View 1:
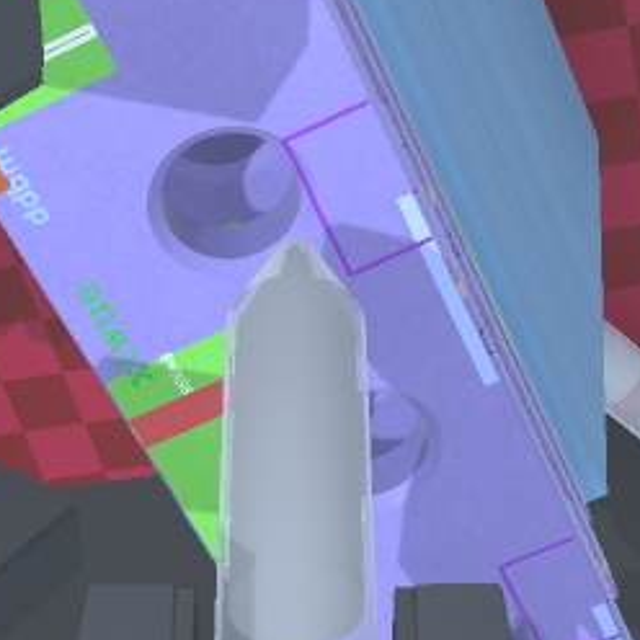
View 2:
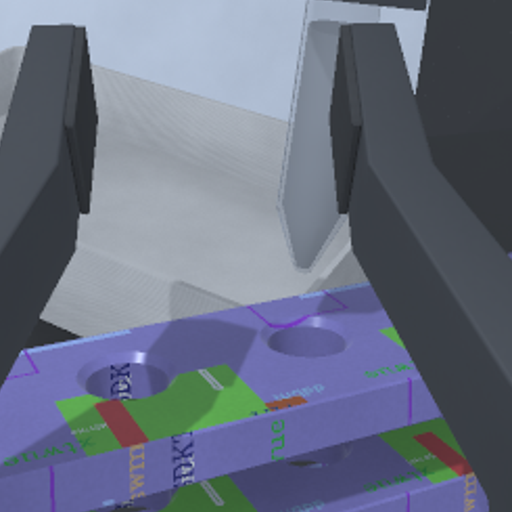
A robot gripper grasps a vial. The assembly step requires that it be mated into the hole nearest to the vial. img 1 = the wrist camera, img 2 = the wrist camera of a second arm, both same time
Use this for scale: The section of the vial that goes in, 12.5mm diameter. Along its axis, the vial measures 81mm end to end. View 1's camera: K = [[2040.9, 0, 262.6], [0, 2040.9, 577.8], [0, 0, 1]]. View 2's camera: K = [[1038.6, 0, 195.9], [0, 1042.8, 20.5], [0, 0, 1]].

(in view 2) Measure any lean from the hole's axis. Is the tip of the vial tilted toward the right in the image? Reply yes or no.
no
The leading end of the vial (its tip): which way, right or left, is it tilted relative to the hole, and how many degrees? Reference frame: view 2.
Left, 8.1°
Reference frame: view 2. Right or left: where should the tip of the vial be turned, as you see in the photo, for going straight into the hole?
right
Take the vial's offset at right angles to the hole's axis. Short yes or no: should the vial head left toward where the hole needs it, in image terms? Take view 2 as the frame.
No
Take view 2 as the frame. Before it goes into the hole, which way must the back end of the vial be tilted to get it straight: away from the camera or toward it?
The back end must be tilted 5.3° away from the camera.
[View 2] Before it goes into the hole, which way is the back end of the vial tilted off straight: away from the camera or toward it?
The back end is tilted 5.3° toward the camera.
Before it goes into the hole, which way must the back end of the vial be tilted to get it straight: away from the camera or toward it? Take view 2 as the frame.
The back end must be tilted 5.3° away from the camera.
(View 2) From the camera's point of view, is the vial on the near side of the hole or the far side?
The far side.
